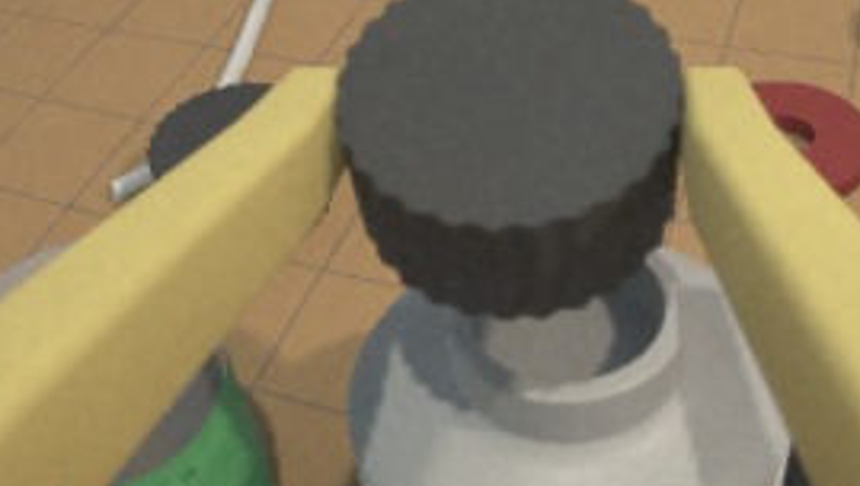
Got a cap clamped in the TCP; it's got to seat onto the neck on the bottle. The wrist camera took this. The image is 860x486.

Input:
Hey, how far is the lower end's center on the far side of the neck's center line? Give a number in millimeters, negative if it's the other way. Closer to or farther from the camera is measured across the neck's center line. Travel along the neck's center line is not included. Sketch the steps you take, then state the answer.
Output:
Lower end at (517, 183), neck at (566, 304)
Gap along the axis ≈ 26.3 mm
Pushed straight on, it lands at (526, 317)
Its miss has a component of 10.9 px closer to the camera
Scale that way ≈ 4.98 px/mm
Offset = 10.9 / 4.98 = 2.2 mm
Answer: -2.2

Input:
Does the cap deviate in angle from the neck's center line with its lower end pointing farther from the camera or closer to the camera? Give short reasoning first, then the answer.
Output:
If it were straight, the cap would be seen about 49° from end-on
It's seen about 37° from end-on
Its top leans 49 - 37 = 12° closer to the camera, so its lower end points farther from the camera
Answer: farther
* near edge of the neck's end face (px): (573, 395)
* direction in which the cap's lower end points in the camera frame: [-0.01, 0.69, 0.73]
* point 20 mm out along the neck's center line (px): (562, 205)
